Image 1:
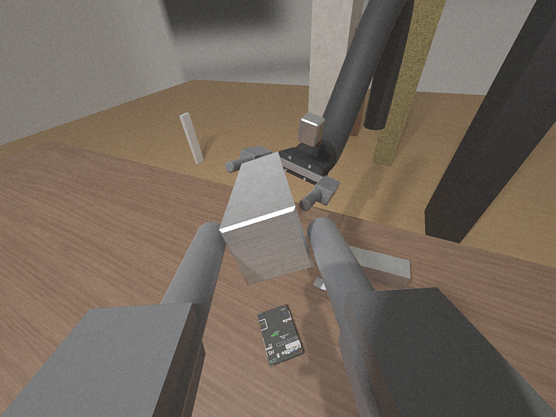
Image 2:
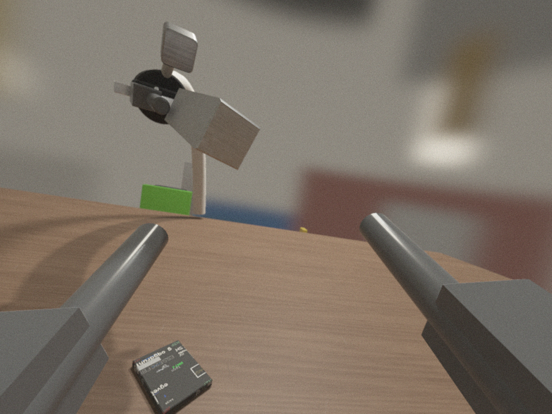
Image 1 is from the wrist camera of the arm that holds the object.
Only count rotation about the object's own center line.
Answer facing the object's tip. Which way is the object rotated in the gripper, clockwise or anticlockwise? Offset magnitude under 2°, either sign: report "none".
Clockwise
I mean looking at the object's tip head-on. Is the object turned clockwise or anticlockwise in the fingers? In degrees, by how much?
Clockwise, 16.6°
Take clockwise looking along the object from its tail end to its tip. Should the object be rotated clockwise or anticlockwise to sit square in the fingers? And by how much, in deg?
Clockwise, 16.6°
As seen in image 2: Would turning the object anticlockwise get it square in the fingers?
Yes
